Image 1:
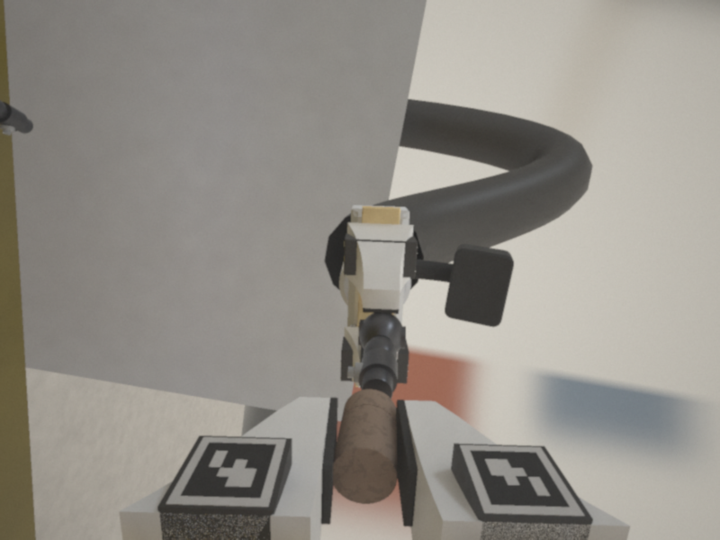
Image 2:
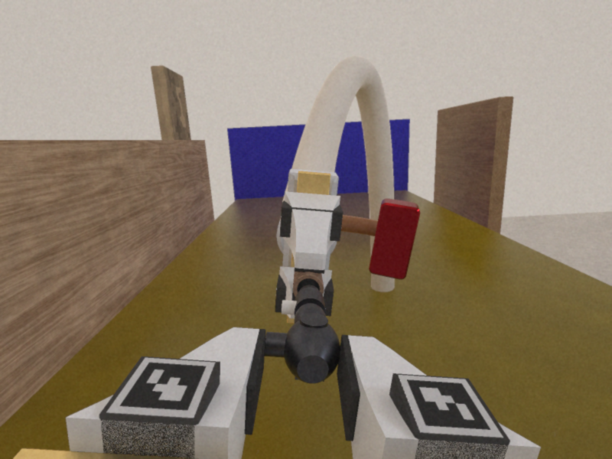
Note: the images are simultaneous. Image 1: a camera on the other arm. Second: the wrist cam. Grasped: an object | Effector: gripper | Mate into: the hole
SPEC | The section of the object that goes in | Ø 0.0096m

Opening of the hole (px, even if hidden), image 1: (370, 412)
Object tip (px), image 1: (376, 392)
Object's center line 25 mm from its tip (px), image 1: (380, 354)
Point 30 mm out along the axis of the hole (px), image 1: (375, 361)
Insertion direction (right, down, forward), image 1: [-0.08, 0.25, -0.97]
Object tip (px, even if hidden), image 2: (309, 294)
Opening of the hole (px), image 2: (308, 289)
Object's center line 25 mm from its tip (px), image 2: (310, 321)
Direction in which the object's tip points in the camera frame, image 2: [-0.01, -0.20, 0.98]
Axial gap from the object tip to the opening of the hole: 10 mm
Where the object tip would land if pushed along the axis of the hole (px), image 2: (308, 286)
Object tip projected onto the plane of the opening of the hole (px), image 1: (375, 412)
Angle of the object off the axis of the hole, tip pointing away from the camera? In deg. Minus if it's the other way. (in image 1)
0
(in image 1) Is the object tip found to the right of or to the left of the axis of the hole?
Right
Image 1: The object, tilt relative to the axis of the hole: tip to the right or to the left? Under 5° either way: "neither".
neither
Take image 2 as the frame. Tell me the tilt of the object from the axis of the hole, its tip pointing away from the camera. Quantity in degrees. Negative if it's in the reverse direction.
0
